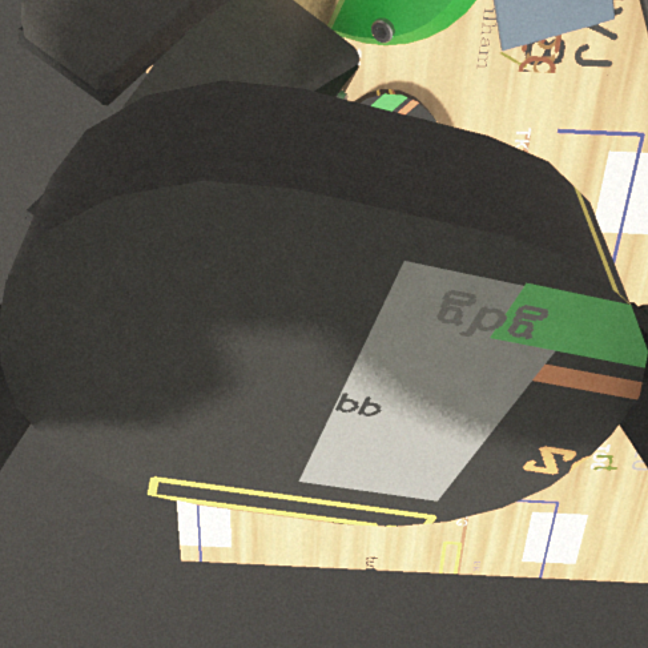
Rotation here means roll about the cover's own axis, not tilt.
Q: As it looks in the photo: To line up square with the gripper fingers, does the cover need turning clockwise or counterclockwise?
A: counterclockwise
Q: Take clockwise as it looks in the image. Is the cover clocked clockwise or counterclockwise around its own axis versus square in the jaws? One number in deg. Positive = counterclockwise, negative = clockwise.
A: -15
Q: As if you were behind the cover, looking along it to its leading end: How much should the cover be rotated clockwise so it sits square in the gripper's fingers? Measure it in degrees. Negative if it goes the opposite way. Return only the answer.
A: -15
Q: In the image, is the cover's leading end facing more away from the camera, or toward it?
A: away
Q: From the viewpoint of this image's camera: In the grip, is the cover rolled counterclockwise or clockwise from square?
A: clockwise
